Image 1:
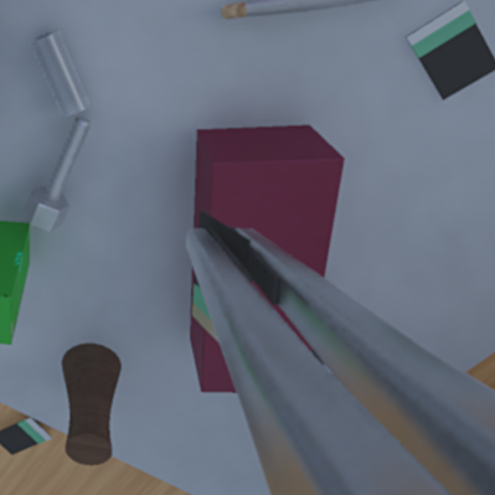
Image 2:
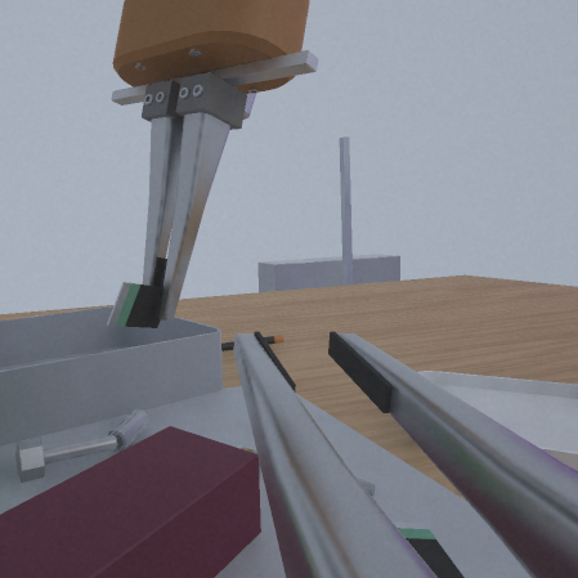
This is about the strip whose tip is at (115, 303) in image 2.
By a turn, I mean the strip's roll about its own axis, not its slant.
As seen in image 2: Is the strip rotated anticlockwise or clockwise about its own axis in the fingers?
clockwise
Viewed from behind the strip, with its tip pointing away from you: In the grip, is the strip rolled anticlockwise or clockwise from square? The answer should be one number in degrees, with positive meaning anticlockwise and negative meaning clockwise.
+15.6
